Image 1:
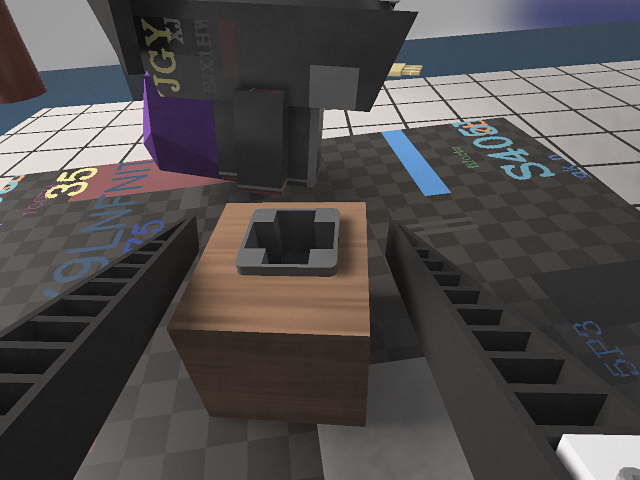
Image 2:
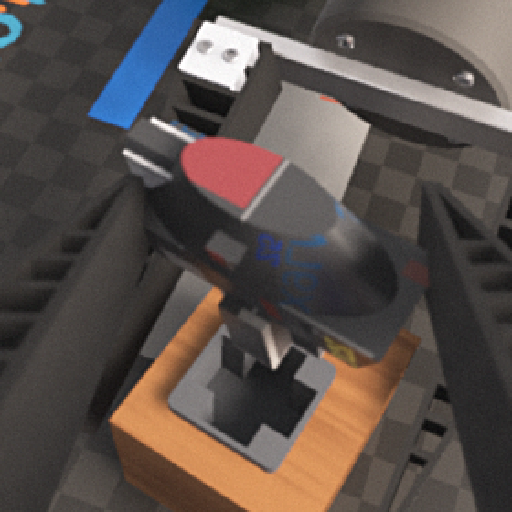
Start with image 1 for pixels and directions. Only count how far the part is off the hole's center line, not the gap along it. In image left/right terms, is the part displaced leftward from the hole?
Yes
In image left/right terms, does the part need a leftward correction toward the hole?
No
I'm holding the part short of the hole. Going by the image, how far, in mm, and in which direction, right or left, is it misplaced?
3 mm, left
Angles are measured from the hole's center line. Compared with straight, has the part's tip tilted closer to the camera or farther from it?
Closer to the camera.
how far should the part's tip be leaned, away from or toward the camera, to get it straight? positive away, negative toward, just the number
+7°
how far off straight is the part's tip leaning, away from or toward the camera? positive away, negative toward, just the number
-7°
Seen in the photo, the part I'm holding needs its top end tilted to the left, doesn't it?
Yes
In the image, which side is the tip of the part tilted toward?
Left
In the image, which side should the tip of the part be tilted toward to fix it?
Right
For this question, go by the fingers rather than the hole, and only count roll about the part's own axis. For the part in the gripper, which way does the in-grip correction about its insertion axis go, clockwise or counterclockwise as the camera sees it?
counterclockwise
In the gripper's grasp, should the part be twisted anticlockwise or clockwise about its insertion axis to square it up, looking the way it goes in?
Anticlockwise
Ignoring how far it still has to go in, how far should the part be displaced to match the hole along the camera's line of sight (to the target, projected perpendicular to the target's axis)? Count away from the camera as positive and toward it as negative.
+7 mm
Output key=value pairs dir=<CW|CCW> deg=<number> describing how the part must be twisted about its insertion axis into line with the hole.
dir=CCW deg=2
